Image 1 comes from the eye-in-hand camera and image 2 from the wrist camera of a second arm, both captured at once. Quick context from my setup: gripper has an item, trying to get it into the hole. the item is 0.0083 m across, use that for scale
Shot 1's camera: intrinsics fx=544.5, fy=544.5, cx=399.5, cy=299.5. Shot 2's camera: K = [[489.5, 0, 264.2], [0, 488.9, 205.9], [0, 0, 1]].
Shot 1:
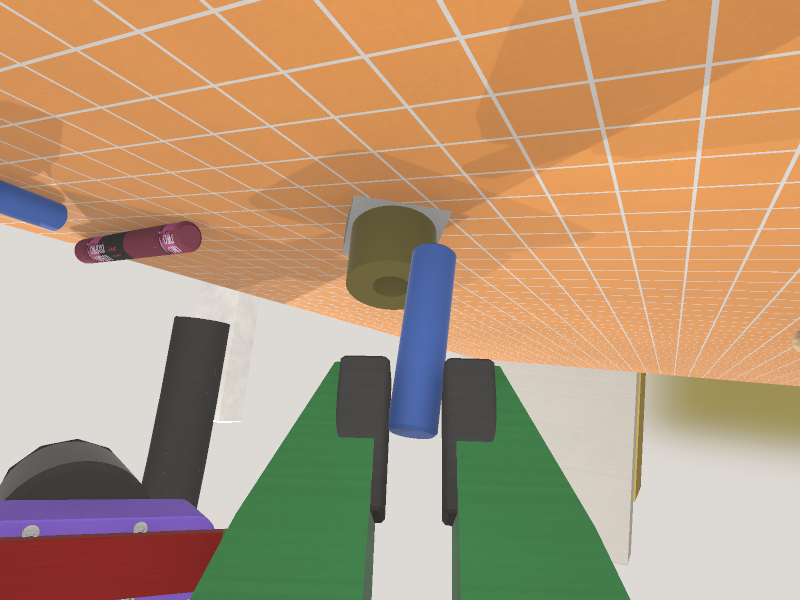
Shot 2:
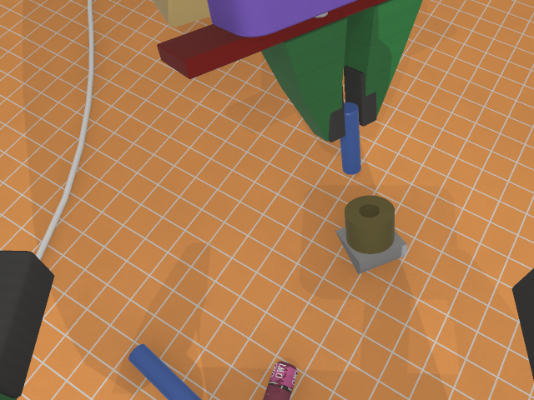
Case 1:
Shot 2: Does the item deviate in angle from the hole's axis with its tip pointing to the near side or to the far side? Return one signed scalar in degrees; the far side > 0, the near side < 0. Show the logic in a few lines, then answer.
Tip at (351,169)
30 mm back along its center line: (348,115)
If it were straight, that would be at (348,109)
The difference has a component of 5.4 px to the near side
At about 1.21 px/mm, that's 5.4 / 1.21 = 4.5 mm
Its back end leans asin(4.5 / 30) = 9° that way, so its tip points to the far side
So: 9

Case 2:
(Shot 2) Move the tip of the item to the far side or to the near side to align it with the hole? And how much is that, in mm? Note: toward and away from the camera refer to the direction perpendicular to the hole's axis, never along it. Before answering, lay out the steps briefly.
Shot 2: tip at (351,169), hole at (369,210)
Shot 1: tip at (434,252), hole at (391,286)
Let g be the gap along the axis, d the offset away from shot 2's camera, and s the offset to the right in shot 2
s ≈ -6.7 mm
In shot 2 it looks 18.9 mm out along the axis: 0.76 g + 0.65 d + 0.01 s = 18.9
In shot 1 it looks -6.8 mm out along the axis: 0.84 g - 0.43 d + 0.32 s = -6.8
Solving: g = 5.9 mm, d = 22.3 mm
So: Near side, 22.3 mm

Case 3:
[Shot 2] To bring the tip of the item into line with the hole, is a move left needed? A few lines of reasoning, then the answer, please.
Tip at (351,169), hole at (369,210)
Gap along the axis ≈ 5.9 mm
Pushed straight in, it lands at (352,179)
Its miss has a component of 15.6 px left
Scale that way ≈ 2.33 px/mm
Offset = 15.6 / 2.33 = 6.7 mm
So: No
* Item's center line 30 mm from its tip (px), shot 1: (415,409)
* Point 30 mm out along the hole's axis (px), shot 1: (384,413)
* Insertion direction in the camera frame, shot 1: [0.04, -0.85, 0.52]
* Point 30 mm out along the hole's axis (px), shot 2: (367,150)
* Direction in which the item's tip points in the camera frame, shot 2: [0.18, 0.66, 0.73]
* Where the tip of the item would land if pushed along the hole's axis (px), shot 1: (434,228)
